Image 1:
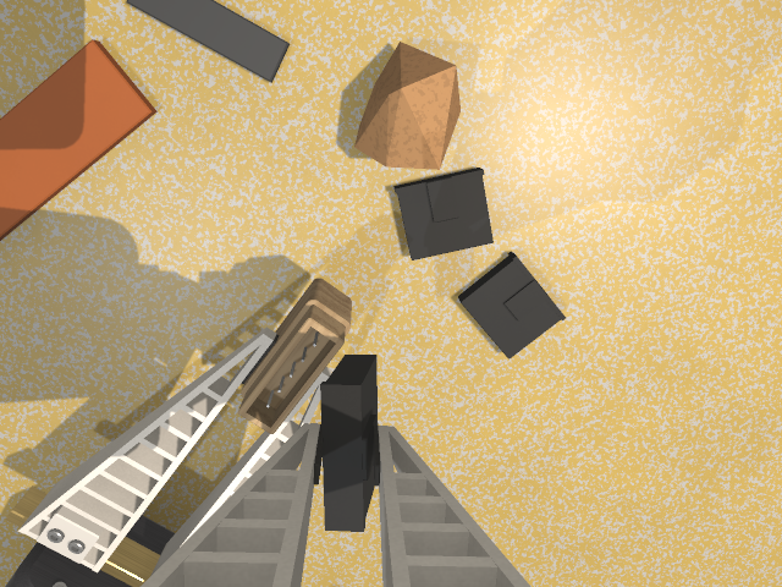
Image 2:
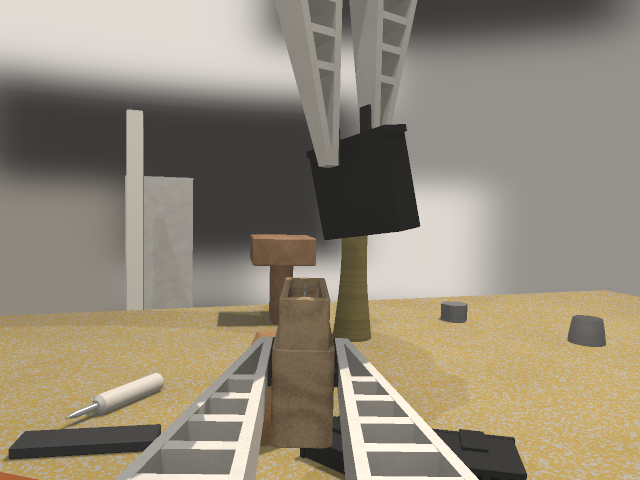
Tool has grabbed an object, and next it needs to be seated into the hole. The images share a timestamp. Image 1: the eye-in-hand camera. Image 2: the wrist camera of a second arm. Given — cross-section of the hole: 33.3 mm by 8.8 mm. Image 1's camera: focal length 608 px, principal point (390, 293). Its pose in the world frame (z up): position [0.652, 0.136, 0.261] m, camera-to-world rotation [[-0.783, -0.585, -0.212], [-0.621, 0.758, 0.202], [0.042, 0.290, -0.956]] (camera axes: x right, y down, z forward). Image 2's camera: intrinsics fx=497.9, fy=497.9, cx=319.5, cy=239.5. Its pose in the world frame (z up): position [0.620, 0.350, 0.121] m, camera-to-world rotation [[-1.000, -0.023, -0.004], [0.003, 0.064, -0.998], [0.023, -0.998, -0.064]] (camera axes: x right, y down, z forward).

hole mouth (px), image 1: (290, 378)
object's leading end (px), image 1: (362, 413)
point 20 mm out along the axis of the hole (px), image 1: (281, 411)
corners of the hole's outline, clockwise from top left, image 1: (310, 326), (336, 343), (270, 427), (245, 412)
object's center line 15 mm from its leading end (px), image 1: (352, 435)
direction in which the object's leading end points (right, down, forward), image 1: [0.11, -0.16, 0.98]
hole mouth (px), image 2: (305, 286)
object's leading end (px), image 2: (369, 234)
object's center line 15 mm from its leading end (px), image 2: (360, 185)
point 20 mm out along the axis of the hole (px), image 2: (306, 216)
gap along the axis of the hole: 15.0 mm
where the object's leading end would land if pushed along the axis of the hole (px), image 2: (367, 283)
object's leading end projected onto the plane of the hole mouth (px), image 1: (362, 389)
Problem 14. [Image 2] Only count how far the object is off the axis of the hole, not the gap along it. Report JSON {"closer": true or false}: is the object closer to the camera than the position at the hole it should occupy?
{"closer": false}
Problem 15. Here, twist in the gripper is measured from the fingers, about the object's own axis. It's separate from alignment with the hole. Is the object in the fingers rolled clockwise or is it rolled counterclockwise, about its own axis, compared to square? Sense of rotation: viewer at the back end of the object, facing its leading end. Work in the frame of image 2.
counterclockwise
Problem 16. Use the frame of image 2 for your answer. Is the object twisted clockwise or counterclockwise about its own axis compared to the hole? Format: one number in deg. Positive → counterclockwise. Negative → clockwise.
38
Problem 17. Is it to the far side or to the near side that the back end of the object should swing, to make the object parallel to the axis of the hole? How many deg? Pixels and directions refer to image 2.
0°
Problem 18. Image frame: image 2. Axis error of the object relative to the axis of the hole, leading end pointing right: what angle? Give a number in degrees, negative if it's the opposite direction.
12
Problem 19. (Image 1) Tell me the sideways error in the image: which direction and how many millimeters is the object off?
Right, 21.2 mm
